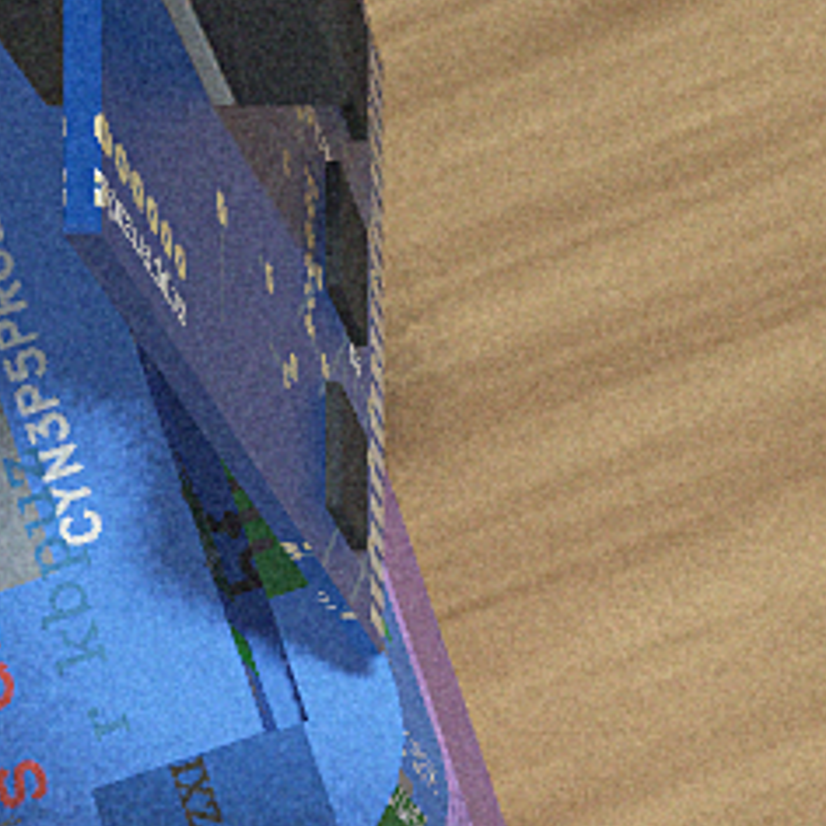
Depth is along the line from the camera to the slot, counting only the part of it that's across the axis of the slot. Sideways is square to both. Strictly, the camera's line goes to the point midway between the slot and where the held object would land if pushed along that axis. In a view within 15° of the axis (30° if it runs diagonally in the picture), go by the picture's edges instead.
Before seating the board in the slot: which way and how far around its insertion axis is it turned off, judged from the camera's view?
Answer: clockwise 19°

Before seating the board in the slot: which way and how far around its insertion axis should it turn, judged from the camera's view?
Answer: counterclockwise 19°

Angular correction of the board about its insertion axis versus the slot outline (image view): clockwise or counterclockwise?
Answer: counterclockwise

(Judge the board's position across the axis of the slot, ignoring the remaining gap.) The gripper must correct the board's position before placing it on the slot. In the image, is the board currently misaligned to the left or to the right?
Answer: To the right

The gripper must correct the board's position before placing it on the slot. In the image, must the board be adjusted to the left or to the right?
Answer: To the left

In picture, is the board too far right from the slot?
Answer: Yes
